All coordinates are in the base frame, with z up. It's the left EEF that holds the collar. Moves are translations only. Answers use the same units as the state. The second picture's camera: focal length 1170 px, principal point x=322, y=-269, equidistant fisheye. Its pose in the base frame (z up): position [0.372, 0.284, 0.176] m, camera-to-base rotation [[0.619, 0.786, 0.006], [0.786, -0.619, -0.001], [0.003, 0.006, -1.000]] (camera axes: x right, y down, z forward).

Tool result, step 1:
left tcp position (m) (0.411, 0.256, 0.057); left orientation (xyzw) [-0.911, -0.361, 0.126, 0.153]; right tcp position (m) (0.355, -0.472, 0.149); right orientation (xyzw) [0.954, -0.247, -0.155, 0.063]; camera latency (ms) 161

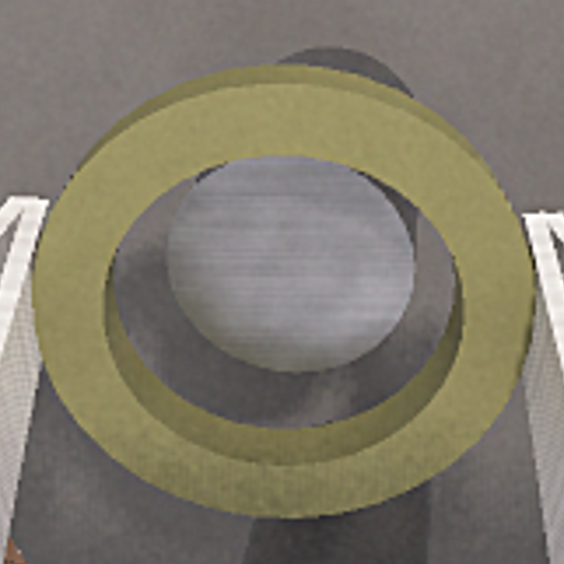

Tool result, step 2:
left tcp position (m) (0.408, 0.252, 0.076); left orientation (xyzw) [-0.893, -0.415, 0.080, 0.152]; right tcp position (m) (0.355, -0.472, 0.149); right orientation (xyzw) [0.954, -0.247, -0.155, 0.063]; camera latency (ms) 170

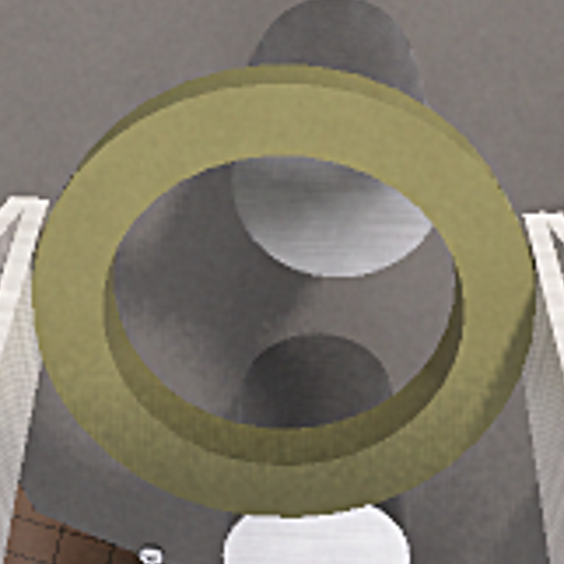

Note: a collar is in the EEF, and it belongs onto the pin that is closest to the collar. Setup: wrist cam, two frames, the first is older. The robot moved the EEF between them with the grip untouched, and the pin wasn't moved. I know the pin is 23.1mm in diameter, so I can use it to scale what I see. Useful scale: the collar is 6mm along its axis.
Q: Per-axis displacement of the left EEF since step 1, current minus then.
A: (-0.003, -0.004, 0.019)

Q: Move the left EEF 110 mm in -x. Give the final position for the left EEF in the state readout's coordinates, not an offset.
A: (0.298, 0.252, 0.076)

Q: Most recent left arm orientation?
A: [-0.893, -0.415, 0.080, 0.152]
